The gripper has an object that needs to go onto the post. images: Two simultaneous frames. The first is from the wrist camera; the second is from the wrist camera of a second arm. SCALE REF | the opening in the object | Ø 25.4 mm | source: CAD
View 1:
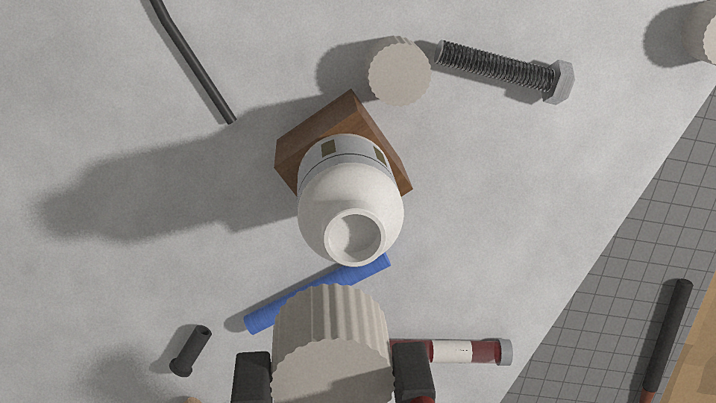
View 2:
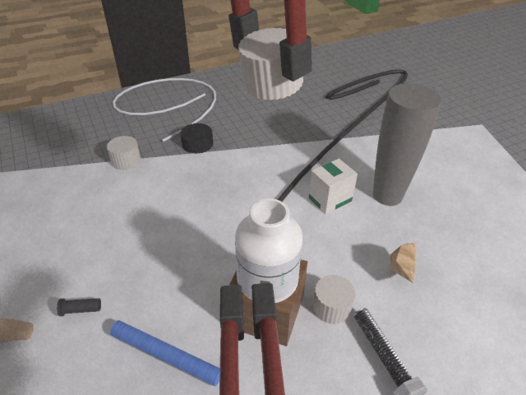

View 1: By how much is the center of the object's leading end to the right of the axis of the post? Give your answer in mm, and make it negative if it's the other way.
-11
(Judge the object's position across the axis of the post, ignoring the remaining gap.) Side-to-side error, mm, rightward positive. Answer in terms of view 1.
-11 mm
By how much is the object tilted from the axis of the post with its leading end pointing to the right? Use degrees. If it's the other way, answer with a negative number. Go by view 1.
1
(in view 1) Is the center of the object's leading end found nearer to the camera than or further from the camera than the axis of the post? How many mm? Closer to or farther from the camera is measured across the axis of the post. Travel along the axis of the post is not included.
11 mm nearer
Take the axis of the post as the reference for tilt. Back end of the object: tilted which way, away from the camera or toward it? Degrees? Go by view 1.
Away from the camera, 7°
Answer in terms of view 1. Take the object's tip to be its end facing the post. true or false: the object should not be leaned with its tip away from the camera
false
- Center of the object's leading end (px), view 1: (330, 329)
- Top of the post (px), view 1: (354, 238)
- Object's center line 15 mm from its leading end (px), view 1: (332, 368)
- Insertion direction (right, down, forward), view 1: [-0.08, -0.38, 0.92]
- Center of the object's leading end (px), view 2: (273, 82)
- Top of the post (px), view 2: (269, 211)
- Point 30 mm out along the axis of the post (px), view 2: (270, 173)
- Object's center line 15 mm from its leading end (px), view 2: (270, 55)
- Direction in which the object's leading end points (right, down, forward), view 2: [0.09, 0.67, 0.73]
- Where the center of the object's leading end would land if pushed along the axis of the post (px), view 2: (270, 193)
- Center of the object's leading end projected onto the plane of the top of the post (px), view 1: (321, 214)
